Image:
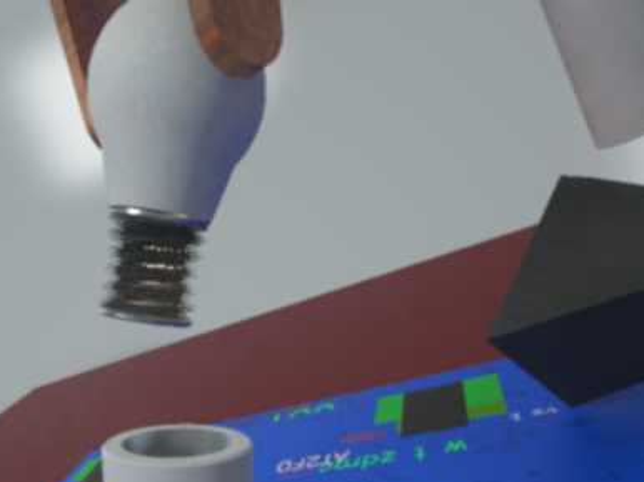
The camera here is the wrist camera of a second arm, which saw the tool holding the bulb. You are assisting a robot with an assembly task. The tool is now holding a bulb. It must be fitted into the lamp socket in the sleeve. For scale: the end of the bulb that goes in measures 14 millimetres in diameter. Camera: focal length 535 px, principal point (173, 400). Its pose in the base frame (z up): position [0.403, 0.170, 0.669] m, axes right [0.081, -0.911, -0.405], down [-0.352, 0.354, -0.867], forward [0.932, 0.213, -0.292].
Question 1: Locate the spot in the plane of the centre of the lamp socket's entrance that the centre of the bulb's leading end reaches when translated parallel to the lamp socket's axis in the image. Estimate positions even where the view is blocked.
(150, 435)

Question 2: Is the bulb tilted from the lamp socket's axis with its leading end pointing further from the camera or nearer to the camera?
Further

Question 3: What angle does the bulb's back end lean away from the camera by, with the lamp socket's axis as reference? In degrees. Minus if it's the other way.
-2.8

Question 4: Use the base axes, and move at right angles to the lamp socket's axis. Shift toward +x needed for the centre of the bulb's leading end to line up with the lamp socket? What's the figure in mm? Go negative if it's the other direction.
-4

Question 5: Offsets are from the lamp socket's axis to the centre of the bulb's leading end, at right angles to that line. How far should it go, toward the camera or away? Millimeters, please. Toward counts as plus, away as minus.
+4 mm

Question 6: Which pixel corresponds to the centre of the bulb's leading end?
(145, 319)

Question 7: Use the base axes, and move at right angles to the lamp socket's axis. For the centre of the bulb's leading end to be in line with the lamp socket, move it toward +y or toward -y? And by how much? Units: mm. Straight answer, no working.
-y, 4 mm

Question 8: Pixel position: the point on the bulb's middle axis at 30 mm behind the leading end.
(178, 85)

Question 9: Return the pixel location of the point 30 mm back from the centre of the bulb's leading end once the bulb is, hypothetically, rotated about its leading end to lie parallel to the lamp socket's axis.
(134, 86)

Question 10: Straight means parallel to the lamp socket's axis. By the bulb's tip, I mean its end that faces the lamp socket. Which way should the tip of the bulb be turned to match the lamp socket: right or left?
Right

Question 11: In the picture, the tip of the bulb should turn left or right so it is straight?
right

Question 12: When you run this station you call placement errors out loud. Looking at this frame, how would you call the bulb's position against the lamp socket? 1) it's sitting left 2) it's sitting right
1

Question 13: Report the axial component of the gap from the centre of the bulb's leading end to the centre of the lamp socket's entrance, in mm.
17 mm

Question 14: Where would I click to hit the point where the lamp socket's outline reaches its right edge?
(232, 439)

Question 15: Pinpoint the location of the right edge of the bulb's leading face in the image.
(192, 326)

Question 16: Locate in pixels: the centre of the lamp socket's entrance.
(176, 441)

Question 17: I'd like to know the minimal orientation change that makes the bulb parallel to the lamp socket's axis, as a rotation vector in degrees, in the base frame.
[-11, 1, 2]

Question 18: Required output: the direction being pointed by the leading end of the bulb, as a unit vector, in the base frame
[-0.14, 0.53, -0.84]

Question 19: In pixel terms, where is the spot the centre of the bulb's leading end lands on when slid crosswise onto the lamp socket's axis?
(172, 319)
